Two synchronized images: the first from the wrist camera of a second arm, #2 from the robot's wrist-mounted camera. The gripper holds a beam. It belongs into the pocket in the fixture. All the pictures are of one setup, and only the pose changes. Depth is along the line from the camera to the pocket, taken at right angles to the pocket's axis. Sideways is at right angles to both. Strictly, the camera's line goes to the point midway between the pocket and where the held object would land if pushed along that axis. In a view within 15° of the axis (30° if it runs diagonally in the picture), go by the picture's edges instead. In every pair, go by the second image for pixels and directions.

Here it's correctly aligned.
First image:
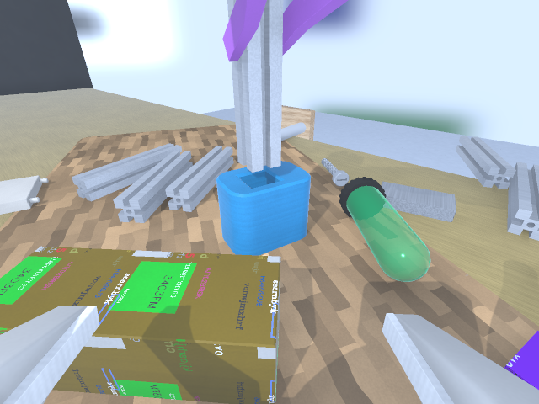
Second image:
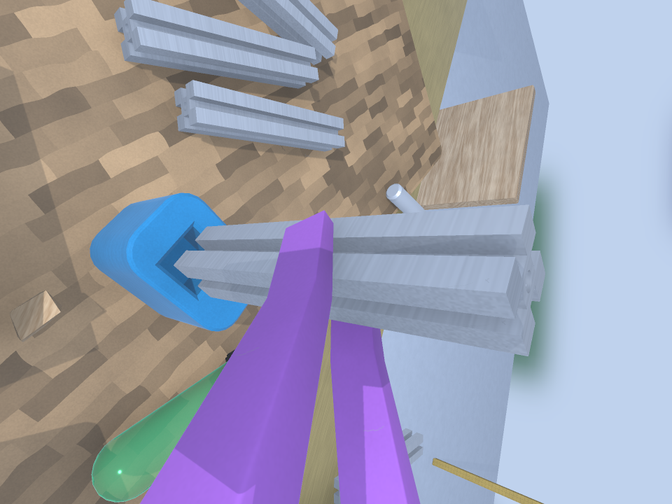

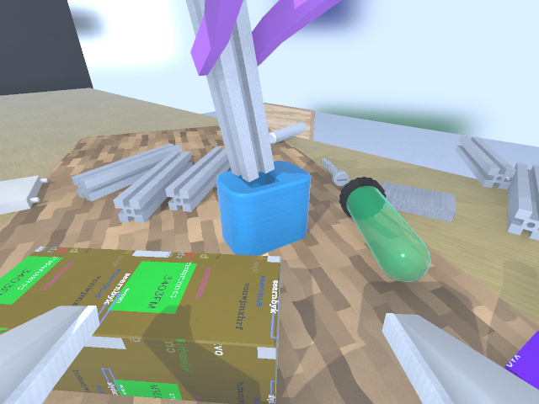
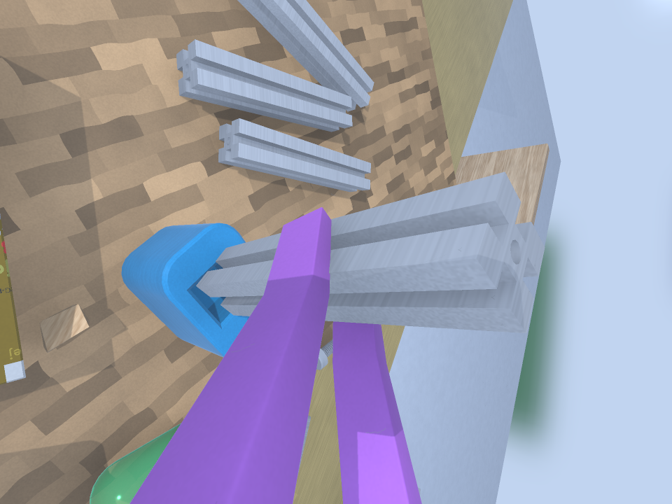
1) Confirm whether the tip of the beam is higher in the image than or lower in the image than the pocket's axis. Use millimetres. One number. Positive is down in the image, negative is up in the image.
-3.8
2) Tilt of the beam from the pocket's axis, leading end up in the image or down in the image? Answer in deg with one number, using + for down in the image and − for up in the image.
6
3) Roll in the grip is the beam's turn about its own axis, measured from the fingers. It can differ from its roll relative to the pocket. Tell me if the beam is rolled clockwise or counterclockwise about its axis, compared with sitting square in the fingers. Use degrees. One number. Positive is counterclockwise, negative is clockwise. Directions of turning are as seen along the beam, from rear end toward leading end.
0

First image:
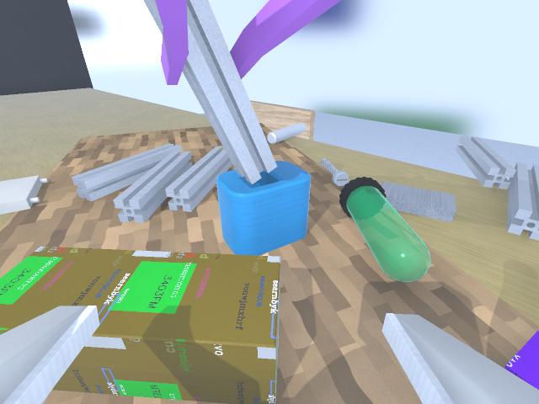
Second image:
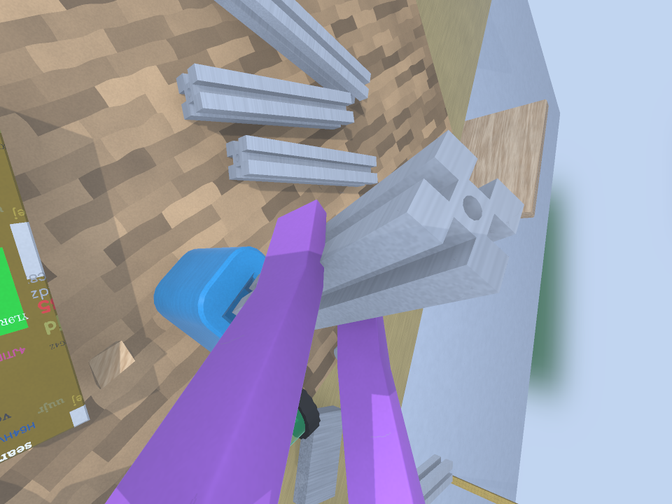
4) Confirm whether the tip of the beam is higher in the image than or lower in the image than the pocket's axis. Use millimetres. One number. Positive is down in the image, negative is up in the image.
-2.1
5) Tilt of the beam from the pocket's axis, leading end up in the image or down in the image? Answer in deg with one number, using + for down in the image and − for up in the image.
10
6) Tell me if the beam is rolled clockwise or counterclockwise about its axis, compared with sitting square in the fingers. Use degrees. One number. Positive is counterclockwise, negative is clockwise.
0

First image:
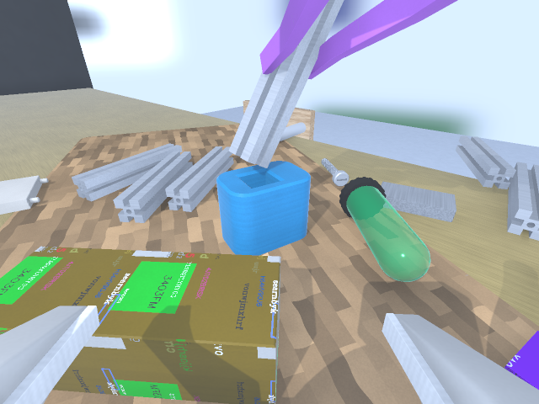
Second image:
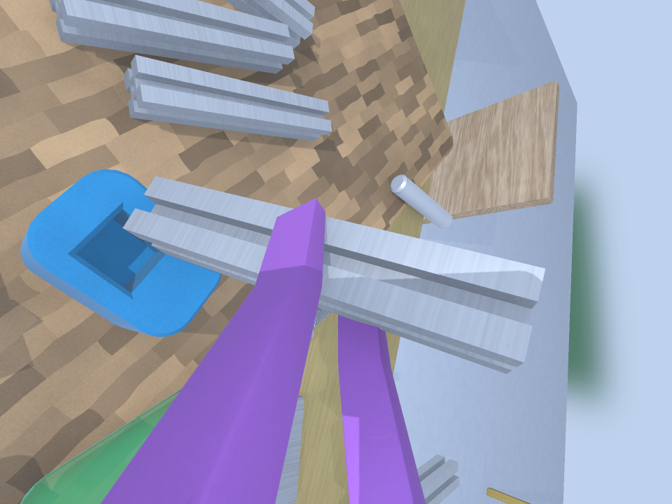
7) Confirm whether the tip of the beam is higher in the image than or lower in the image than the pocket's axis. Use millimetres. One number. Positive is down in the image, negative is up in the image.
-6.5
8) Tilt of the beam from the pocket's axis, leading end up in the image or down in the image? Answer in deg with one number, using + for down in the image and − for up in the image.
-27
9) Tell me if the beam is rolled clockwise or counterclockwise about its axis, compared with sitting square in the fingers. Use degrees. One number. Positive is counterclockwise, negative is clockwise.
14
